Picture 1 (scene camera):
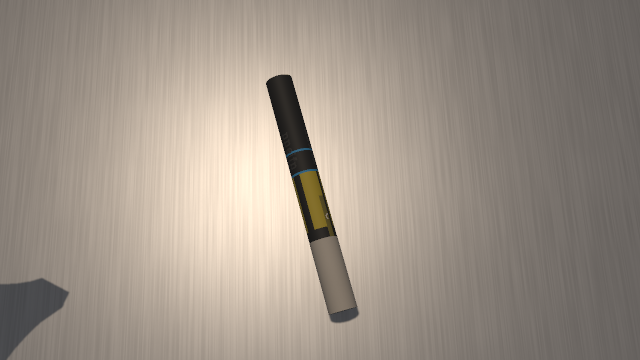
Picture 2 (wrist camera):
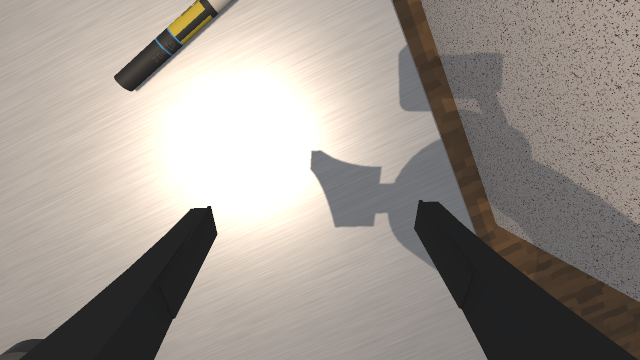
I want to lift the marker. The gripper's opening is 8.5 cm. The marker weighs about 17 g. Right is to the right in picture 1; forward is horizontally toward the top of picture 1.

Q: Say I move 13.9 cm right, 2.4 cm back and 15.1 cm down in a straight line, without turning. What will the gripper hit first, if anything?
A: The marker
